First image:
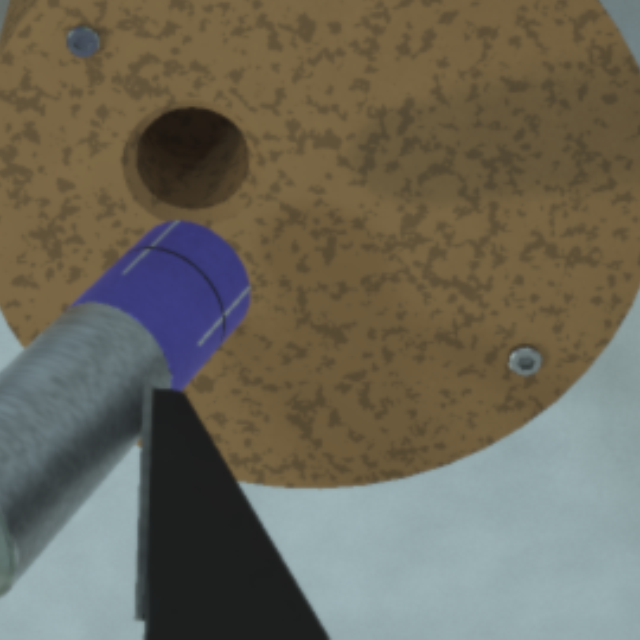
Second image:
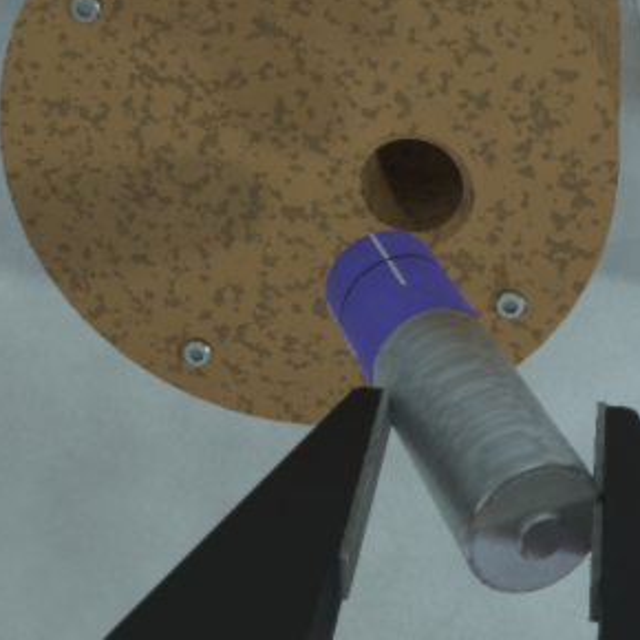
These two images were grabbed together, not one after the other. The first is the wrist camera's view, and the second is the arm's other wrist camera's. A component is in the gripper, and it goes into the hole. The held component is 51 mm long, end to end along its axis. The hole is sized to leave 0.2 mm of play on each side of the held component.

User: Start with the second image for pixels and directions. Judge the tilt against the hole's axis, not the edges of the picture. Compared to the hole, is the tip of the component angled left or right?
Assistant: Left.

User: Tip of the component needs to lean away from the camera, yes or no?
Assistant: No

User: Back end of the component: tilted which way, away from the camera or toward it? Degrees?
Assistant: Toward the camera, 9°

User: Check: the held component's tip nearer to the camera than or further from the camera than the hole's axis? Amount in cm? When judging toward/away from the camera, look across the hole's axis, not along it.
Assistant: Nearer, 0.08 cm

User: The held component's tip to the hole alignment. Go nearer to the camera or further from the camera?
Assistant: Further

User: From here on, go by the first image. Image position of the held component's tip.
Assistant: (193, 277)

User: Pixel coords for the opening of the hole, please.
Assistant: (192, 164)

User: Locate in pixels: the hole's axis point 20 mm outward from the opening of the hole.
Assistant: (194, 242)

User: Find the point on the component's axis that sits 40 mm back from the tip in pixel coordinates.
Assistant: (7, 472)

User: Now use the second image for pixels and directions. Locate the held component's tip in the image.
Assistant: (380, 281)

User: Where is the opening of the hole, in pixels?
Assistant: (410, 191)

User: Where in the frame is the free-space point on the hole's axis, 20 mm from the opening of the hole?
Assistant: (388, 262)

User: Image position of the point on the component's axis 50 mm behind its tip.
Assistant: (537, 530)

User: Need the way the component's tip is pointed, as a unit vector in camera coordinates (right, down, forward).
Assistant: [-0.36, -0.29, 0.89]

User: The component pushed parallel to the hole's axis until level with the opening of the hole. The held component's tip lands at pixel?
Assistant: (410, 186)

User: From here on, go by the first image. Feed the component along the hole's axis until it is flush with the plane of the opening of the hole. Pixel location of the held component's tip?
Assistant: (191, 170)

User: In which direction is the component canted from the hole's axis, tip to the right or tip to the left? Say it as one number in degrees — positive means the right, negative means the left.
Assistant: 26
